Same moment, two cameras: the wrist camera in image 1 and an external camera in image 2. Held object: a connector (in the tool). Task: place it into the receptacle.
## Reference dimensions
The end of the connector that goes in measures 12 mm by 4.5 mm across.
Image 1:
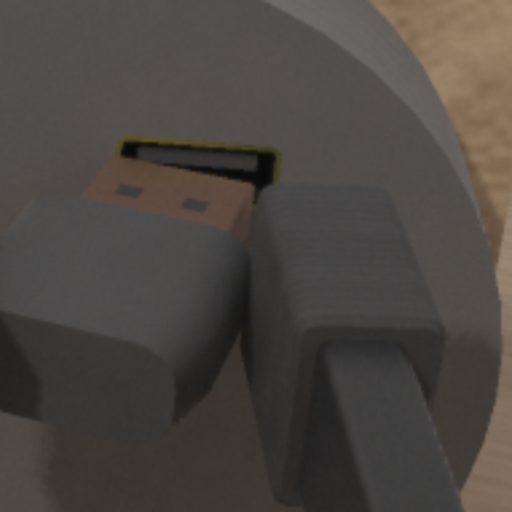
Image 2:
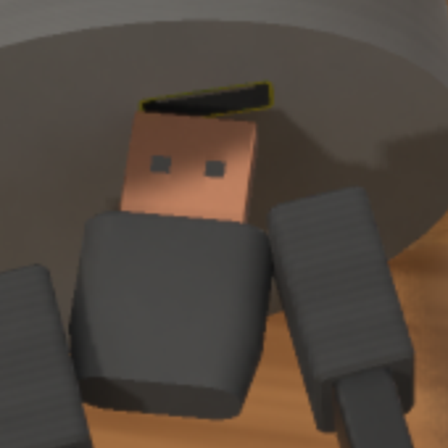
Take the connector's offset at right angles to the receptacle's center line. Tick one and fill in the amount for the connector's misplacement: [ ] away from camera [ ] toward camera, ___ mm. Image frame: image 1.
Away from camera, 1 mm
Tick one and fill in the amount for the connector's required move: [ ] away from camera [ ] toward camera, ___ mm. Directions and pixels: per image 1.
Toward camera, 1 mm
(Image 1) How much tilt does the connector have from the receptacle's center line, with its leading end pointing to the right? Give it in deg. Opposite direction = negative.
15
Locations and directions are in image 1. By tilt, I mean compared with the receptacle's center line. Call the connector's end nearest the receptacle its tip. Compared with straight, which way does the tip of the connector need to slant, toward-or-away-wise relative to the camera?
Toward the camera
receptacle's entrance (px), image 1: (196, 172)
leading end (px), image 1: (179, 192)
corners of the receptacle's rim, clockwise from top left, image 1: (122, 139), (276, 152), (269, 205), (117, 192)
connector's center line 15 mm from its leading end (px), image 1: (123, 279)
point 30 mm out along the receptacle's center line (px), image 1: (196, 381)
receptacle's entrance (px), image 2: (206, 103)
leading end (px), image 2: (197, 125)
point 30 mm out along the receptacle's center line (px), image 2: (252, 383)
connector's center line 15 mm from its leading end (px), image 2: (176, 263)
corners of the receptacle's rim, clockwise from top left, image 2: (141, 101), (268, 82), (270, 105), (145, 124)
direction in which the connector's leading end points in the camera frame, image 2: [0.10, -0.90, 0.42]
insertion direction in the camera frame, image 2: [-0.16, -0.90, 0.40]
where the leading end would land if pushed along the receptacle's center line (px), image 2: (194, 110)
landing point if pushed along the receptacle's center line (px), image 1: (179, 182)
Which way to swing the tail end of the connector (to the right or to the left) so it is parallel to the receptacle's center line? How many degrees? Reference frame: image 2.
15° right
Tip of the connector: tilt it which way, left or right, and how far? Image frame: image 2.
15° to the left
